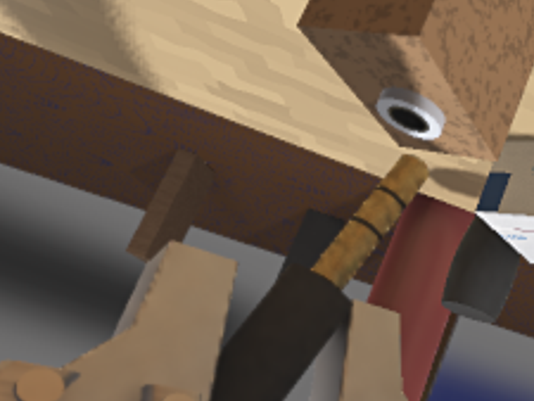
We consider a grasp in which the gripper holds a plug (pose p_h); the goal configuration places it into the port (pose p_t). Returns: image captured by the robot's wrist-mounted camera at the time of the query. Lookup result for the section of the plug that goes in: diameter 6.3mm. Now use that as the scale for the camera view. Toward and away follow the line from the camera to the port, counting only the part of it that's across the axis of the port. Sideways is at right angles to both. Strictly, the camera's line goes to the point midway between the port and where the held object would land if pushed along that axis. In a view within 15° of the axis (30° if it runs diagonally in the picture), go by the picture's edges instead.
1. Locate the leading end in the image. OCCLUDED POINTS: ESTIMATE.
[418, 162]

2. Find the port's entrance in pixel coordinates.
[408, 119]

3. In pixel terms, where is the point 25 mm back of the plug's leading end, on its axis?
[339, 263]

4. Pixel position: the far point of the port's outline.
[406, 126]

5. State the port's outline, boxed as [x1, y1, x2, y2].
[391, 108, 426, 130]

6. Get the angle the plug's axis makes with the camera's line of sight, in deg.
66

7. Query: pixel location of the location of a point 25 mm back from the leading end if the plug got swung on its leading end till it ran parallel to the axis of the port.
[369, 281]

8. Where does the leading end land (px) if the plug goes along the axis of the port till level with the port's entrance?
[433, 125]

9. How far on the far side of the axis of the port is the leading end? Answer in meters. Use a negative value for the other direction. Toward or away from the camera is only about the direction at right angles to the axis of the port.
-0.0025

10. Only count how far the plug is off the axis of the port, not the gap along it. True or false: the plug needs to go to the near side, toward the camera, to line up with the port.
False

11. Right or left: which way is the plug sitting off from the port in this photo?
right

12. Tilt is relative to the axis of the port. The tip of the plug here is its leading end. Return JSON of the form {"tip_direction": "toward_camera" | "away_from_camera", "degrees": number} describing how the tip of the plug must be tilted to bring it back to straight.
{"tip_direction": "toward_camera", "degrees": 3}

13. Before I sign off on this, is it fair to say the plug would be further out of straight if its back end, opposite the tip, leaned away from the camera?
No

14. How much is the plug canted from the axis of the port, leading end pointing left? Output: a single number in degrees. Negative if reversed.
-14

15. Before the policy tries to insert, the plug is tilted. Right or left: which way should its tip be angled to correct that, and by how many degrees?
Left, 14 degrees
